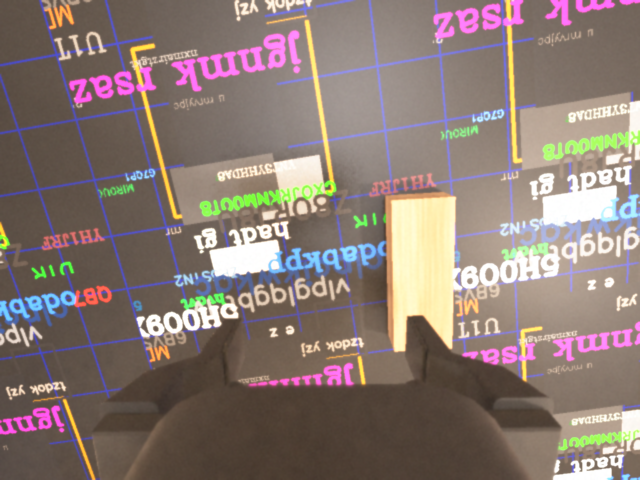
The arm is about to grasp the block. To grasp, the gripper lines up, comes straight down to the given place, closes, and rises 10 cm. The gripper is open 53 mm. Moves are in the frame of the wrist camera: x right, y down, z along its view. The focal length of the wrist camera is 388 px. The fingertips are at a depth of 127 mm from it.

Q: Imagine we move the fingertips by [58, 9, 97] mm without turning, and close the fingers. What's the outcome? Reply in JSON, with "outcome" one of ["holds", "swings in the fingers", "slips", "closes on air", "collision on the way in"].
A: {"outcome": "holds"}

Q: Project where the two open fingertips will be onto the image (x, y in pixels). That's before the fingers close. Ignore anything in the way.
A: [377, 310] and [468, 309]

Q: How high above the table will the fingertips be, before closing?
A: 7 mm
